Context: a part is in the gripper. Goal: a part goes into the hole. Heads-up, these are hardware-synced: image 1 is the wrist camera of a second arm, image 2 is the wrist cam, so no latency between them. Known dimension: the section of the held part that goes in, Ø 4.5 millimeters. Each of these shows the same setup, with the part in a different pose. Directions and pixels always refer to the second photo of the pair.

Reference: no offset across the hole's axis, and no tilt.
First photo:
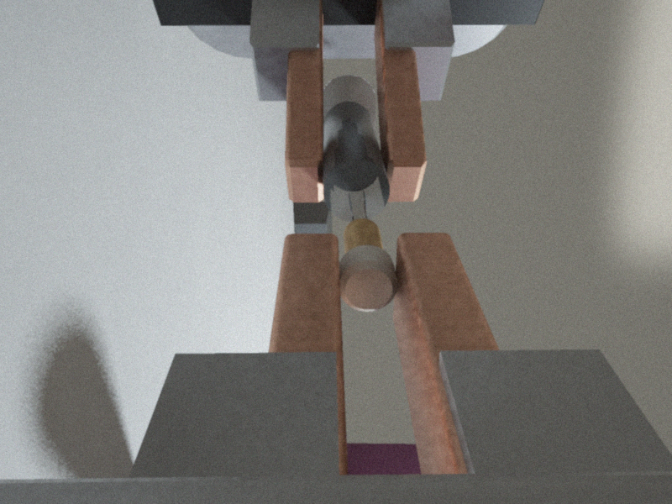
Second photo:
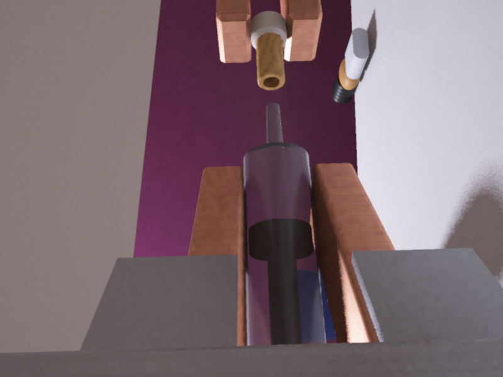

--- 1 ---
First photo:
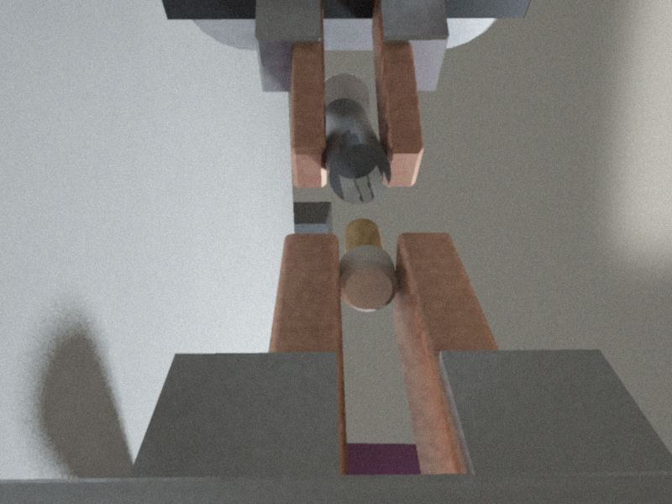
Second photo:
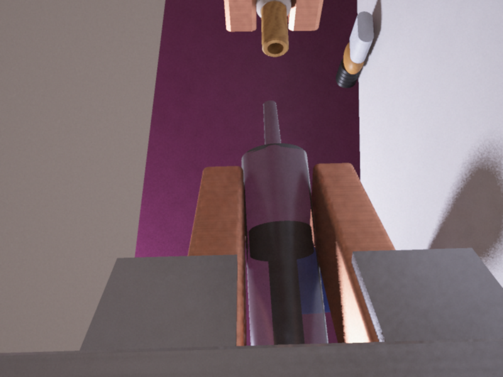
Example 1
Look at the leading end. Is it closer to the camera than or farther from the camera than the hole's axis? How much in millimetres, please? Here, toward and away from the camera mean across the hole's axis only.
closer, 0.8 mm
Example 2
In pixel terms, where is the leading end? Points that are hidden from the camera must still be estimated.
[269, 104]
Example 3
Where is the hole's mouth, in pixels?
[275, 48]
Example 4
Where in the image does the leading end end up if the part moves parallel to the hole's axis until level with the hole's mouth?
[267, 47]

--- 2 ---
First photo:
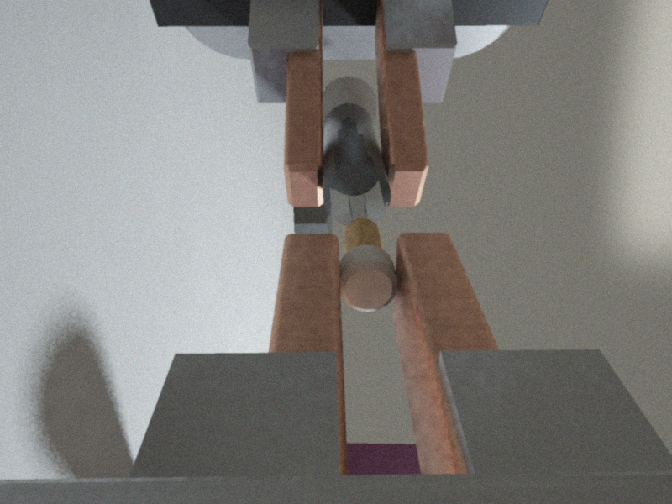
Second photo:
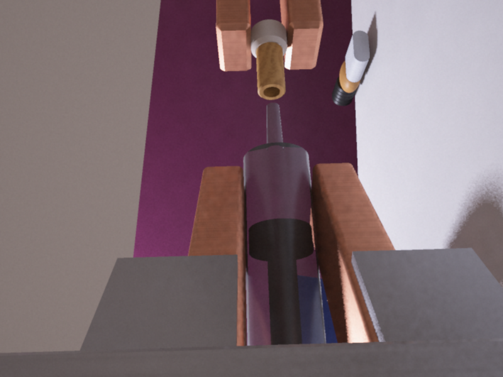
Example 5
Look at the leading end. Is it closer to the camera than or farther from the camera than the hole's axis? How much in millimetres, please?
0.0 mm
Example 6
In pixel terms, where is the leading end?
[272, 106]
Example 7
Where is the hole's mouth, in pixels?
[271, 92]
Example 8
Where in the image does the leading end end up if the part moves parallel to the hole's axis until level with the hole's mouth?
[271, 92]

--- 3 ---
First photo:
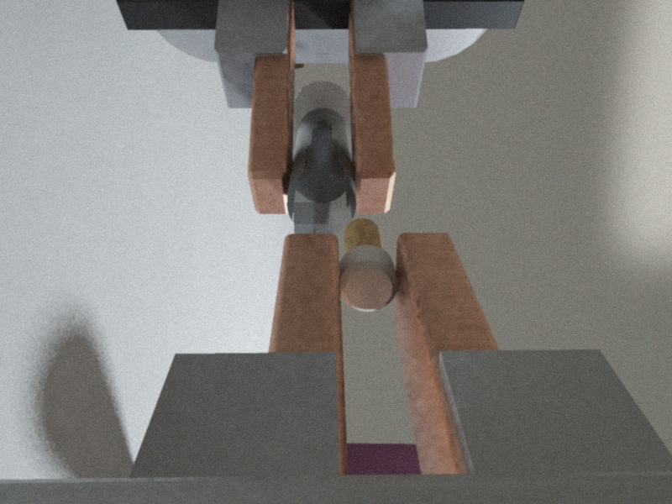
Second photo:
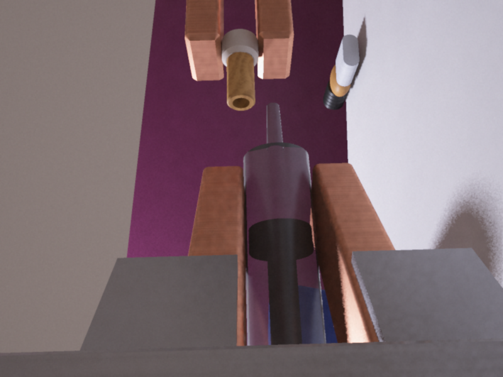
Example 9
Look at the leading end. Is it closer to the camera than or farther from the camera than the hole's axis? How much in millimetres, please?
farther, 0.7 mm
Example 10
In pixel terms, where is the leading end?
[272, 106]
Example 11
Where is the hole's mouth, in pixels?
[241, 103]
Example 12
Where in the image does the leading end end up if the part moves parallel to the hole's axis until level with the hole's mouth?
[272, 103]

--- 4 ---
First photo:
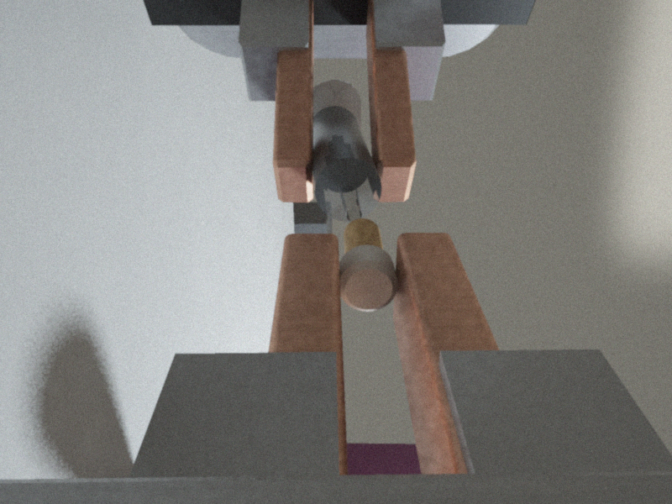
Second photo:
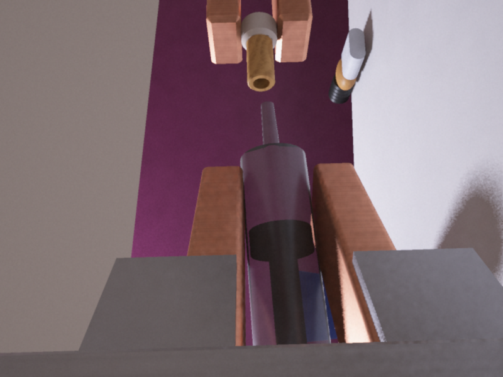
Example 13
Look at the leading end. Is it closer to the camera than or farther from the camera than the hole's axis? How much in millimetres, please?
closer, 0.9 mm
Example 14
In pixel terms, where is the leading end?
[267, 105]
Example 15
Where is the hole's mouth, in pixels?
[261, 83]
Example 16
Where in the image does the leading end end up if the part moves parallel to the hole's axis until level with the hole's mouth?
[266, 81]
